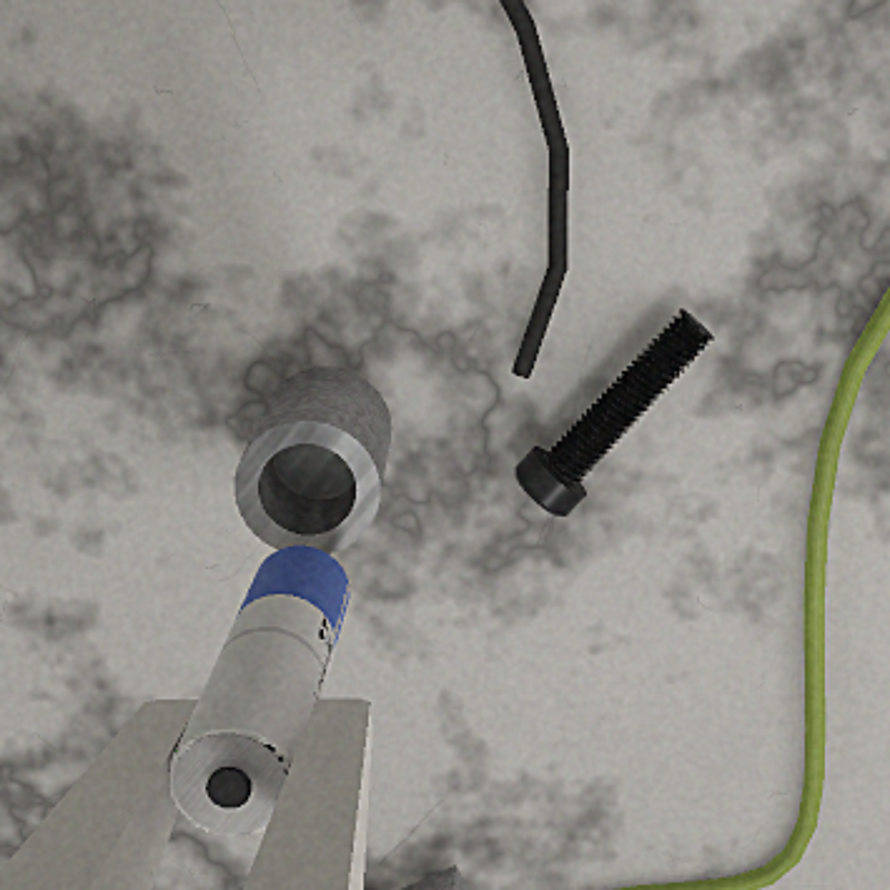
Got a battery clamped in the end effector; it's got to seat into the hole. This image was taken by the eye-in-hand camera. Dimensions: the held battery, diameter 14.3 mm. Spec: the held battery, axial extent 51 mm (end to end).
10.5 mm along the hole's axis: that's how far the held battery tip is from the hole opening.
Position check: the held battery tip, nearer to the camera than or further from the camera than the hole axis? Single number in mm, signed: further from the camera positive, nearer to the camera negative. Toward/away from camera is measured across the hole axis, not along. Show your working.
Tip at (302, 588), hole at (307, 489)
Gap along the axis ≈ 10.5 mm
Pushed straight in, it lands at (310, 558)
Its miss has a component of 65.6 px further from the camera
Scale that way ≈ 5.96 px/mm
Offset = 65.6 / 5.96 = 11.0 mm
Answer: 11.0

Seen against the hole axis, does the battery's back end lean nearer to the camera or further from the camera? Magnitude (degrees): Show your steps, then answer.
If it were straight, the battery would be seen about 27° from end-on
It's seen about 27° from end-on
Its back end leans 27 - 27 = 0°
Answer: 0°

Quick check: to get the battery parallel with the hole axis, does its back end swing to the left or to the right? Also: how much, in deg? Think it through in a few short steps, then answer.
Tip at (302, 588)
50 mm back along its center line: (230, 784)
If it were straight, that would be at (246, 783)
The difference has a component of 15.4 px to the left
At about 8.94 px/mm, that's 15.4 / 8.94 = 1.7 mm
Its back end leans asin(1.7 / 50) = 2° that way, so its tip points to the right
Answer: 2° right

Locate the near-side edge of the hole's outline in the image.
(320, 445)

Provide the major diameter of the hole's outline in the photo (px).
99

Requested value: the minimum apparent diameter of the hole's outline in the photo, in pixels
90

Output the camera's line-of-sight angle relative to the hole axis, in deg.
23
